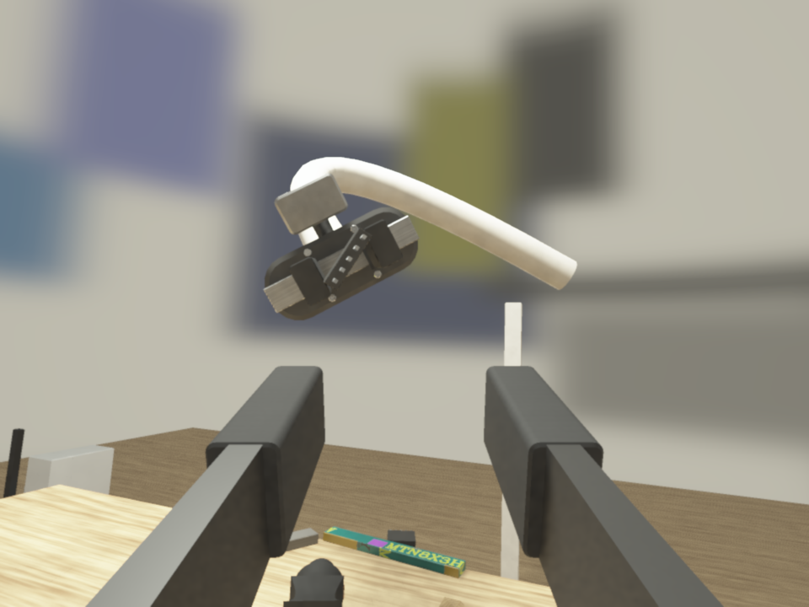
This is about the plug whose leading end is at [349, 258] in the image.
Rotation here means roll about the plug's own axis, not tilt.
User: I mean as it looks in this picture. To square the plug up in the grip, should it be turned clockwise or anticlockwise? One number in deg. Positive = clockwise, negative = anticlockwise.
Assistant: 29
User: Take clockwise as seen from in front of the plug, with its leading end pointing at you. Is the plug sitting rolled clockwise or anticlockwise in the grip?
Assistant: Anticlockwise
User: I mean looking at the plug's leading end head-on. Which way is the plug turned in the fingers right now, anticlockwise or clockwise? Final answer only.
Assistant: Anticlockwise
